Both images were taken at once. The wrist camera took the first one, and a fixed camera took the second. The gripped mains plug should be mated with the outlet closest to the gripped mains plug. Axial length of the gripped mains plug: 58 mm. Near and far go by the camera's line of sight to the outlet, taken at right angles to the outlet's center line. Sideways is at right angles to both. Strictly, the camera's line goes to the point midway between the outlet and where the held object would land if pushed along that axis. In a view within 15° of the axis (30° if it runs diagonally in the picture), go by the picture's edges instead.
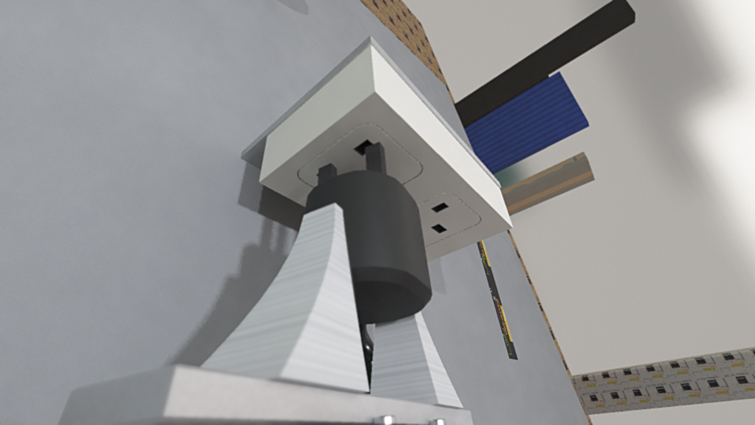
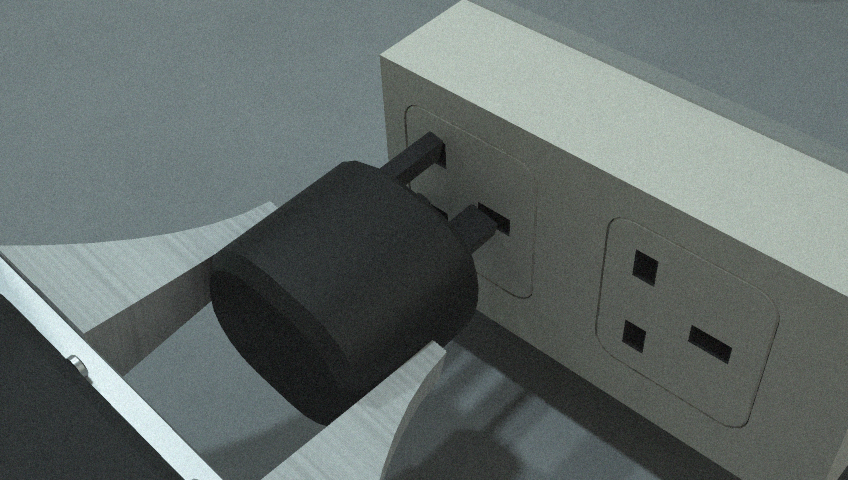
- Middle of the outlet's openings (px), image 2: (468, 204)
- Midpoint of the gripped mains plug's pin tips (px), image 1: (362, 171)
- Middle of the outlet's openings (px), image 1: (360, 172)
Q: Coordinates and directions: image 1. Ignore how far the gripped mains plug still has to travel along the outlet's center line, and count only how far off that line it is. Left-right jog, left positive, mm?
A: 0.8 mm
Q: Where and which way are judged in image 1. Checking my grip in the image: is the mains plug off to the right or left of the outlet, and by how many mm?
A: Right, 0.8 mm
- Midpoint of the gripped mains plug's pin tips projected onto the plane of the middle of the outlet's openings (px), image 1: (362, 168)
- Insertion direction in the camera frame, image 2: [0.67, -0.55, 0.50]
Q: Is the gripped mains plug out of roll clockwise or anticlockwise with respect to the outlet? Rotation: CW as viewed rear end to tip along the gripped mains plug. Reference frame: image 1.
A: Clockwise
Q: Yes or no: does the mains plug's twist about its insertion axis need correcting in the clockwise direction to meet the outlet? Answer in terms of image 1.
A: No
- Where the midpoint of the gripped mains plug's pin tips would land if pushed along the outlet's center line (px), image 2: (464, 195)
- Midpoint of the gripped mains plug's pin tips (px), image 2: (460, 198)
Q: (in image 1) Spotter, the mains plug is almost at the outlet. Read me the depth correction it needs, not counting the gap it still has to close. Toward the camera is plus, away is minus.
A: -2.5 mm
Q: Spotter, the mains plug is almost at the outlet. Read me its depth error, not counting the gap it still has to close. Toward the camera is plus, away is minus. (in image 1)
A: +2.5 mm
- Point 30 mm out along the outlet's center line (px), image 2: (380, 277)
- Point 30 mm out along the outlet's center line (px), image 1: (363, 231)
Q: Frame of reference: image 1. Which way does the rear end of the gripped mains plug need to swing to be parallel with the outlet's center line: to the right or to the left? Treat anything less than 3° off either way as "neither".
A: neither
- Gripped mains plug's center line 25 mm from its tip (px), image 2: (385, 258)
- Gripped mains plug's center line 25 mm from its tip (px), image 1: (364, 220)
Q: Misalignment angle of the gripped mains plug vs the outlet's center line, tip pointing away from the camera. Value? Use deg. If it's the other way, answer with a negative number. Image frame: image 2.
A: 0
